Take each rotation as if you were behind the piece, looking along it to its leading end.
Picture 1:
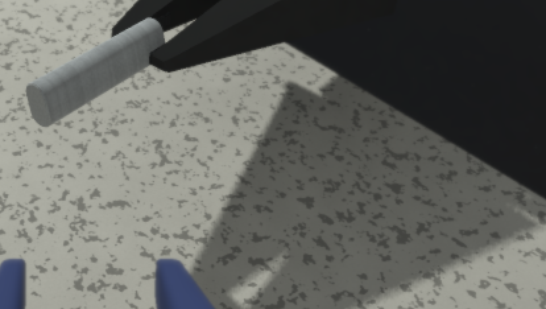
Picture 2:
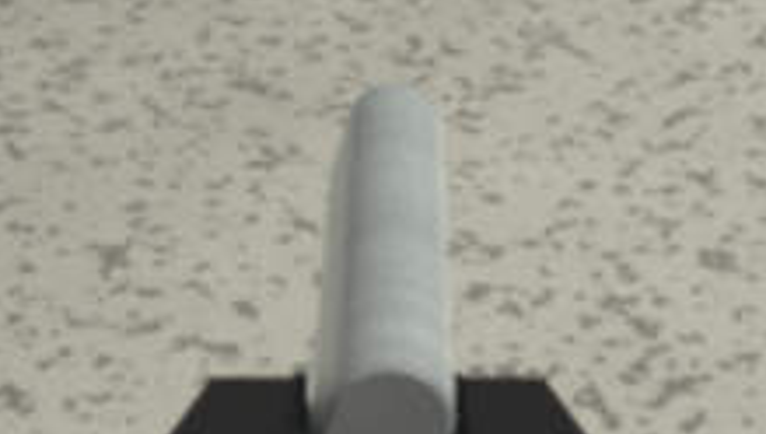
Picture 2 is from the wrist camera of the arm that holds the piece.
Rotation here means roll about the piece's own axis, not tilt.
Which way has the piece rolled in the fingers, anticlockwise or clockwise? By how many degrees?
18° clockwise
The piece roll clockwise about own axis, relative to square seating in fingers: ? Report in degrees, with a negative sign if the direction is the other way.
18
